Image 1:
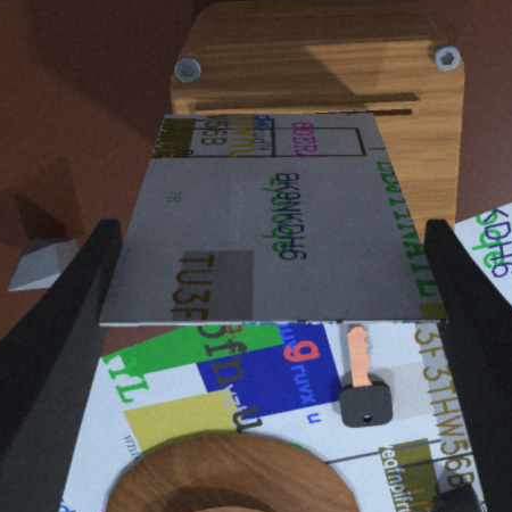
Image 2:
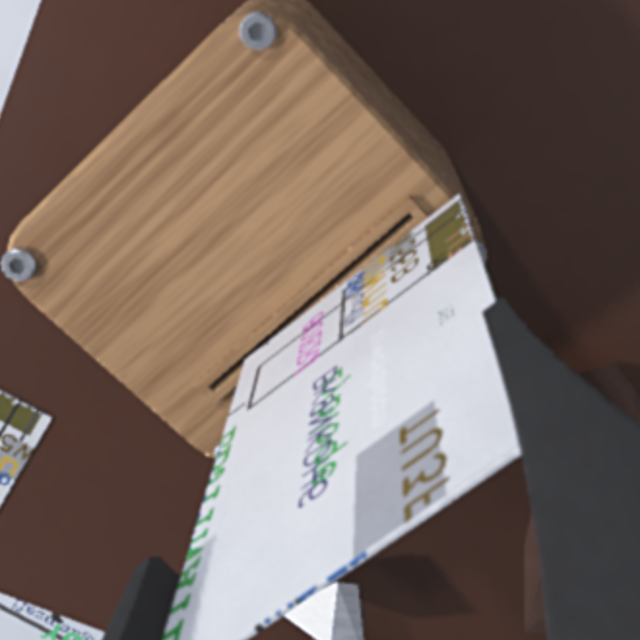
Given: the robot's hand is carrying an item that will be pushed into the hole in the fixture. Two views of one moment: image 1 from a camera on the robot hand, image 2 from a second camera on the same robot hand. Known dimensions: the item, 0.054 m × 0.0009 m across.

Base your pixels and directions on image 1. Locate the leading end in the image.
(269, 115)
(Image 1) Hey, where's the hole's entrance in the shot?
(307, 116)
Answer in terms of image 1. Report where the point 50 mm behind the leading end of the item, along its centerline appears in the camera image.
(271, 208)
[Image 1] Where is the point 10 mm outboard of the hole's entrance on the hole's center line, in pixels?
(308, 130)
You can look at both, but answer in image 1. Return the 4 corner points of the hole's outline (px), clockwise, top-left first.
(206, 118), (408, 108), (408, 114), (206, 123)
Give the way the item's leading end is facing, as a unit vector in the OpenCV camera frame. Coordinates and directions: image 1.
[-0.01, -0.45, 0.89]
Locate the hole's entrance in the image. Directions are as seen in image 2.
(308, 305)
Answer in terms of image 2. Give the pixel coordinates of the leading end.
(349, 281)
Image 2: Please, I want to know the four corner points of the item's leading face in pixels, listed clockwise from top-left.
(250, 355), (453, 198), (456, 201), (253, 358)
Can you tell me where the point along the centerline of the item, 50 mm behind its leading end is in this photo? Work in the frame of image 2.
(341, 409)
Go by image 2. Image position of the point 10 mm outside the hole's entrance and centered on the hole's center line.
(306, 327)
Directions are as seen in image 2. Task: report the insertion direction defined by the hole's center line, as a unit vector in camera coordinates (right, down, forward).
[0.01, -0.33, 0.95]
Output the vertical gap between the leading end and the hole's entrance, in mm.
1.5 mm
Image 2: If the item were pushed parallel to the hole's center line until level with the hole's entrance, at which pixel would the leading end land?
(349, 278)
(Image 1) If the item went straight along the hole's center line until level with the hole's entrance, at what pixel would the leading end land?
(269, 113)
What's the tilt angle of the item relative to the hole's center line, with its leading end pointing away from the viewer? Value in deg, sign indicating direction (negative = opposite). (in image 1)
-2
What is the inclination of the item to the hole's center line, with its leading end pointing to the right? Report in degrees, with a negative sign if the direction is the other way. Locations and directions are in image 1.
-1
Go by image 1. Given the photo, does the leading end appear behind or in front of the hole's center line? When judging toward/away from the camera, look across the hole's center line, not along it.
in front
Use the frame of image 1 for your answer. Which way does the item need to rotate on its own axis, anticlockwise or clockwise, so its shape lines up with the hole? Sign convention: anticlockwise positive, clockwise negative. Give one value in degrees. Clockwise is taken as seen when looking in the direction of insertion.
+3
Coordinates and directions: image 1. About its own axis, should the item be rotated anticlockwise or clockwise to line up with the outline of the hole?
anticlockwise
